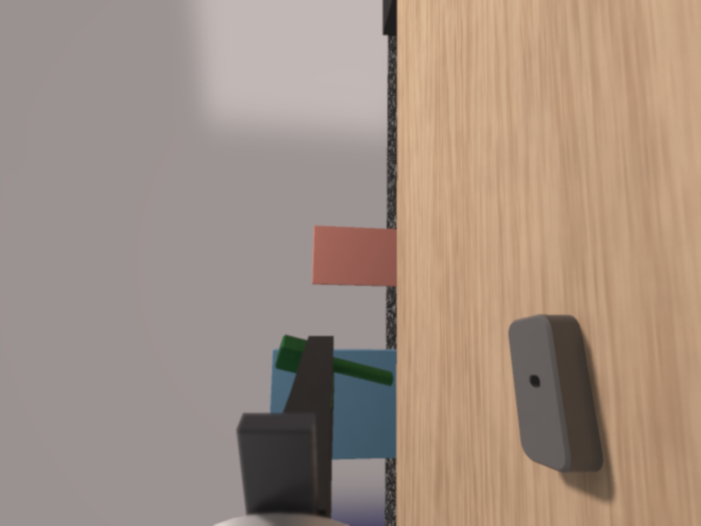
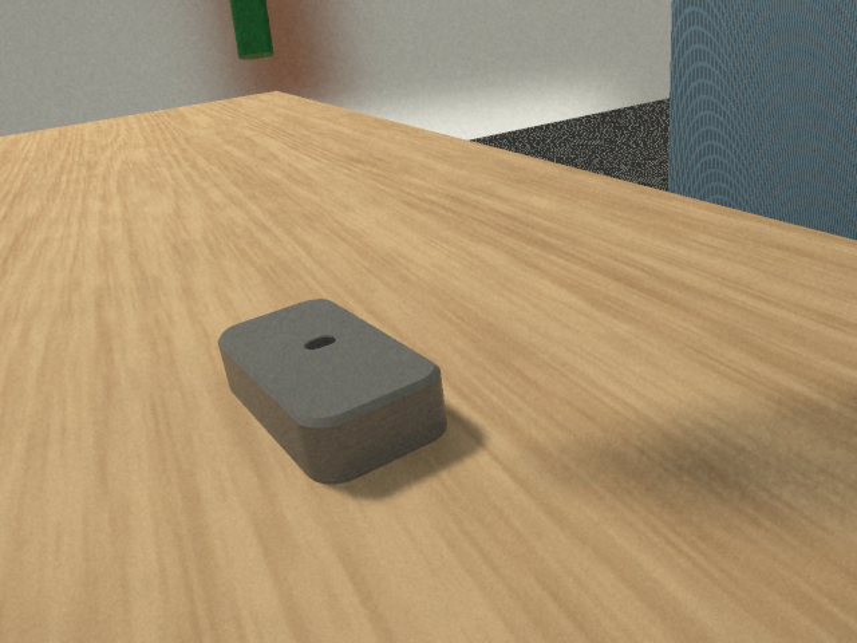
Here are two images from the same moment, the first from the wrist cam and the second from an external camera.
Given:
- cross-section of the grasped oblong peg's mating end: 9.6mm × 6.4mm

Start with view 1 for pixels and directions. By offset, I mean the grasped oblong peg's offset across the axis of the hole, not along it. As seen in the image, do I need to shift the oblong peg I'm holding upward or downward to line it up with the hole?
downward

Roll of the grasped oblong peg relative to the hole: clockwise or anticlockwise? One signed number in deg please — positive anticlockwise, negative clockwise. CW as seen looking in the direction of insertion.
-33.9

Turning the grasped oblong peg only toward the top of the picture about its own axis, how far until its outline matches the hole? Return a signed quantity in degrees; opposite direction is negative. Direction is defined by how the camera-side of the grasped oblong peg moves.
33.9

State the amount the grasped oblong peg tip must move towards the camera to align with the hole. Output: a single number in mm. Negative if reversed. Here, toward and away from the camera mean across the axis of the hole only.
1.1

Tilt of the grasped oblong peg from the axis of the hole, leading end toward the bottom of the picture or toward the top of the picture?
Down

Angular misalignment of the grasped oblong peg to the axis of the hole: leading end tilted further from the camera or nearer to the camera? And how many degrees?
Further, 8.6°

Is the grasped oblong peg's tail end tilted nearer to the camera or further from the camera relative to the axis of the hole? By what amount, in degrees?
Nearer, 8.6°

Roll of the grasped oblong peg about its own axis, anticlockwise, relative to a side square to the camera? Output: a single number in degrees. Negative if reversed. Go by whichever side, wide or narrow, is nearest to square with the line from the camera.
-31.2
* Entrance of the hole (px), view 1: [534, 381]
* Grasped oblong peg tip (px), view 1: [390, 378]
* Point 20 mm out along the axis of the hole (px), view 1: [502, 381]
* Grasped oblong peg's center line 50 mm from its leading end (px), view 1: [306, 357]
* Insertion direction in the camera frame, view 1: [0.99, 0.03, 0.11]
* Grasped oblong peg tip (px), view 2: [256, 56]
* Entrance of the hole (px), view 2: [320, 342]
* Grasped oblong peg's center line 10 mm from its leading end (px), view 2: [250, 17]
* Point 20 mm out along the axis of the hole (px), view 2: [308, 284]
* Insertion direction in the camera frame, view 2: [0.12, 0.90, 0.41]
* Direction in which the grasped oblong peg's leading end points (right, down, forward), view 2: [0.12, 0.98, 0.16]
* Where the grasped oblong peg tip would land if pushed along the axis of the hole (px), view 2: [314, 341]
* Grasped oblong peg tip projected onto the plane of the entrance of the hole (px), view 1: [532, 378]

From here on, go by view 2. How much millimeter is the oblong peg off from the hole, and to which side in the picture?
1.7 mm to the left

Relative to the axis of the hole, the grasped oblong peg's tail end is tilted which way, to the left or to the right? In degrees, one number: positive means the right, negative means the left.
3.0
